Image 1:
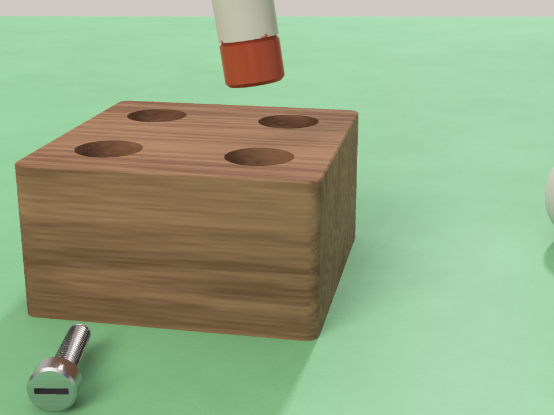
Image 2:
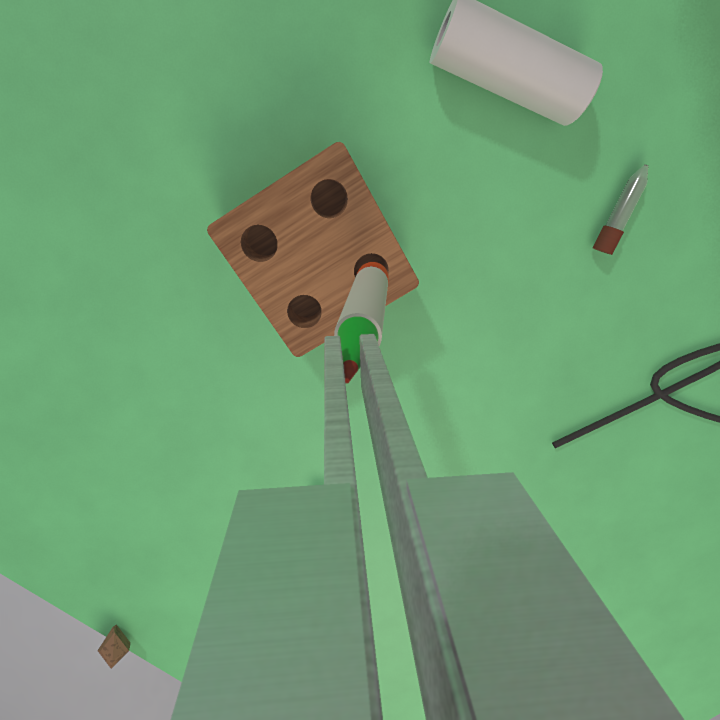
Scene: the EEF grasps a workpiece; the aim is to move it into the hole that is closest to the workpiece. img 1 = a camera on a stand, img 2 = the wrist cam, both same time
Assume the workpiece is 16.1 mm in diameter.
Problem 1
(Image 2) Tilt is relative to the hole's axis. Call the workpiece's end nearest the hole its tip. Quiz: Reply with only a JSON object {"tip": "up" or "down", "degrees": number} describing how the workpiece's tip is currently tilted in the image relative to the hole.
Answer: {"tip": "up", "degrees": 3}
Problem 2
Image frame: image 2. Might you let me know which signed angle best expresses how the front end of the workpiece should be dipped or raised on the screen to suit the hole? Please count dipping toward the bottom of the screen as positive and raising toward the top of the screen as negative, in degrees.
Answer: +3°
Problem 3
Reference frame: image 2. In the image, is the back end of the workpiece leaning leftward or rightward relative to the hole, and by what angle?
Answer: Leftward, 9°
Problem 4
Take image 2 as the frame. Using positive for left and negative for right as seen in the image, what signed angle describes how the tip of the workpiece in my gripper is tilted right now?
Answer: -9°
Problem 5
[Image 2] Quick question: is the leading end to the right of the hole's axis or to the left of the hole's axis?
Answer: left
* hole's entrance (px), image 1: (259, 156)
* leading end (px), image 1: (255, 83)
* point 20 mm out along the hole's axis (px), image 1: (258, 84)
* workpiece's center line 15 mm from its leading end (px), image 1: (246, 26)
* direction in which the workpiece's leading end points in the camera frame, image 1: [0.15, 0.96, 0.24]
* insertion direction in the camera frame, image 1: [0.00, 0.95, 0.31]
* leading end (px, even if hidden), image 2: (372, 277)
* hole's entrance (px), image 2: (371, 271)
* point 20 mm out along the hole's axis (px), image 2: (375, 277)
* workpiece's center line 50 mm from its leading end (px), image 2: (365, 306)
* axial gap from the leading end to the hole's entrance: 20.1 mm
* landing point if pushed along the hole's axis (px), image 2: (369, 270)
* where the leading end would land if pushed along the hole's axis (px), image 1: (256, 155)
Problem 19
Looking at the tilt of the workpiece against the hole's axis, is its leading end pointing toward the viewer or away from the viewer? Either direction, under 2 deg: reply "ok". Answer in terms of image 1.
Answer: toward
